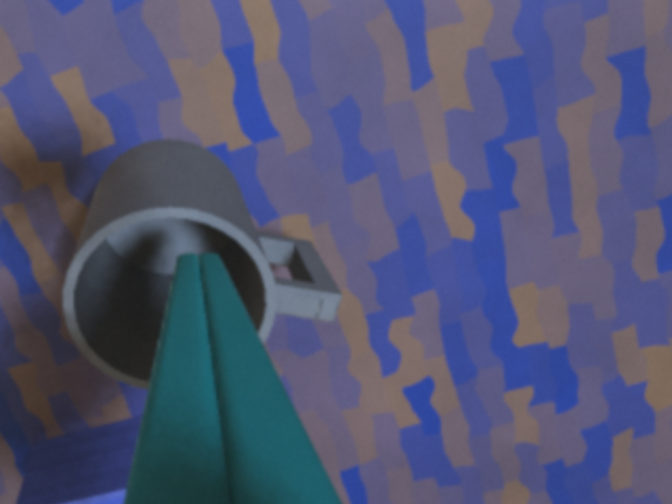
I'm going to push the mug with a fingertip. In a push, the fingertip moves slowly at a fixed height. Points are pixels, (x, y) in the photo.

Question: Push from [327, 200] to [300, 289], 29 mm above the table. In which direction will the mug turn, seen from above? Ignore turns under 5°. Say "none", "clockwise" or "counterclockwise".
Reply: clockwise
